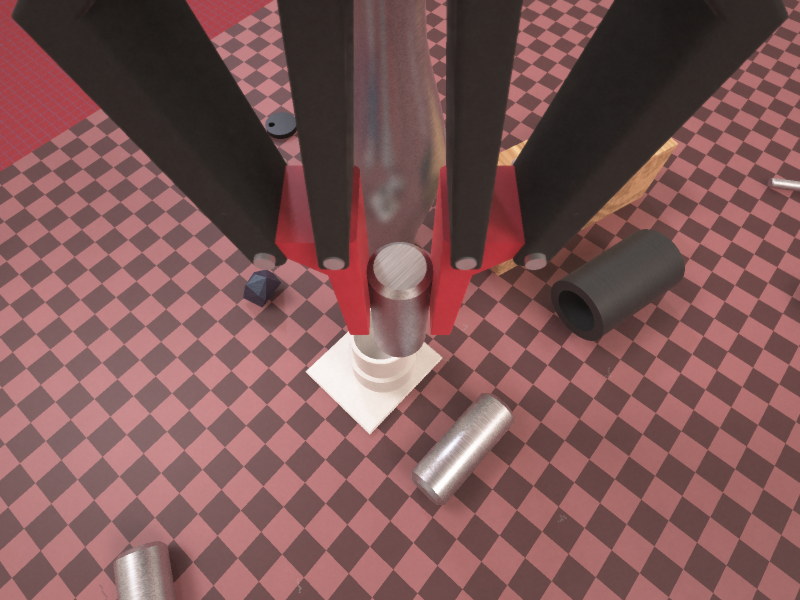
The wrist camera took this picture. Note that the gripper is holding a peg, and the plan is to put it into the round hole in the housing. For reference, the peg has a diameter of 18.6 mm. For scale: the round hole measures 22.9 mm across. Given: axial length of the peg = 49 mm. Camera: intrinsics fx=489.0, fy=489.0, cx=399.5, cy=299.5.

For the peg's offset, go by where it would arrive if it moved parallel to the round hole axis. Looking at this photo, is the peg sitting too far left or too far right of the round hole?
It's sitting too far right.
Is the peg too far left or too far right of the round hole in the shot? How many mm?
Right, 7.3 mm
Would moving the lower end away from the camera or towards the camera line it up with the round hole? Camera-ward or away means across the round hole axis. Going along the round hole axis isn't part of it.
Away
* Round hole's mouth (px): (381,333)
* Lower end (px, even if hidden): (399,335)
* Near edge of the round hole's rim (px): (382,359)
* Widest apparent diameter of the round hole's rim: 55 px
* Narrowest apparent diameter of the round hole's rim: 50 px
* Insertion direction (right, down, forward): [0.00, 0.46, 0.89]
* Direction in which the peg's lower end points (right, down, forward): [0.00, 0.45, 0.89]
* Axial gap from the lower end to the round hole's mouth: 22.2 mm
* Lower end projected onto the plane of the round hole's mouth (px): (399,356)
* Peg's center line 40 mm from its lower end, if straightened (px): (399,281)
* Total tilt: 1 degree
